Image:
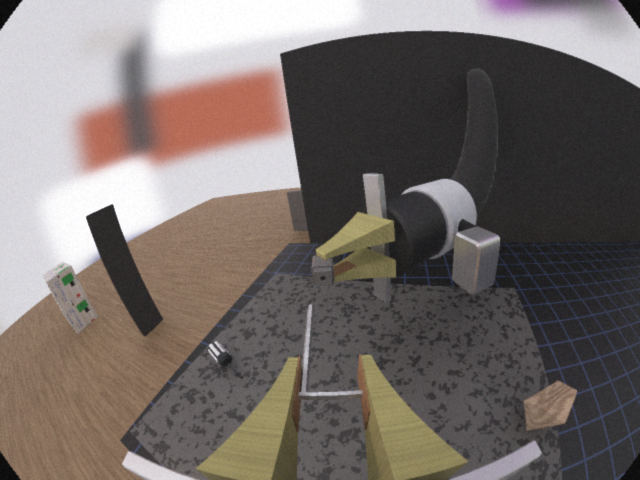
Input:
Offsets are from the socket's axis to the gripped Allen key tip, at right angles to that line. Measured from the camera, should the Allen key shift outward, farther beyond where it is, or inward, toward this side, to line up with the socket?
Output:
Inward

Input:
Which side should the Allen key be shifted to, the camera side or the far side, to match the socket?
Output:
The camera side, 2.5 mm.

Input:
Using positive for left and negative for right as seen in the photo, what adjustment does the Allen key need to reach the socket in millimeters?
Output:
-6.5 mm

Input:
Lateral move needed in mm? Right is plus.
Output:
6.5 mm

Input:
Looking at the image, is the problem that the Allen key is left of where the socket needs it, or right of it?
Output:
It's left of it.
